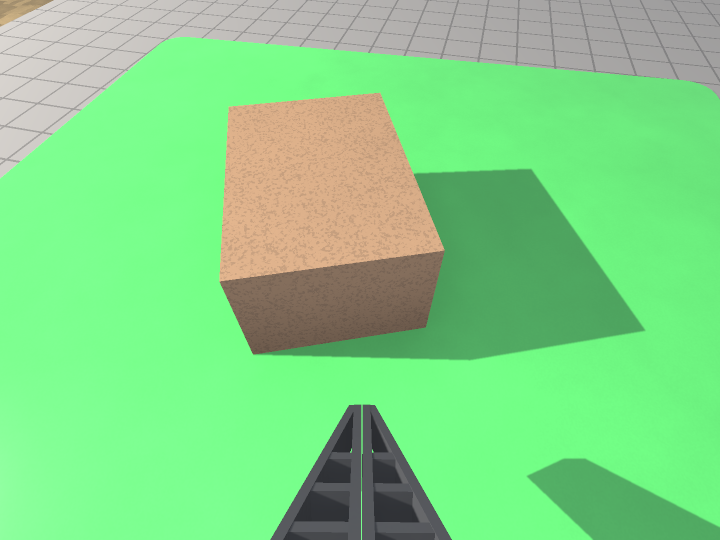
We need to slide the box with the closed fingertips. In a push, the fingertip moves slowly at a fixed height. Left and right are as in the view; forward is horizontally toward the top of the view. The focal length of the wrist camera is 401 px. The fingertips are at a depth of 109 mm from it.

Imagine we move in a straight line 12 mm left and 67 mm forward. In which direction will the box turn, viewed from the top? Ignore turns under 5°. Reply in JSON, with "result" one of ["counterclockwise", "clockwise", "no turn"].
{"result": "no turn"}

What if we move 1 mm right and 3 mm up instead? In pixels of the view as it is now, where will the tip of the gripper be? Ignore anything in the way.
(366, 416)
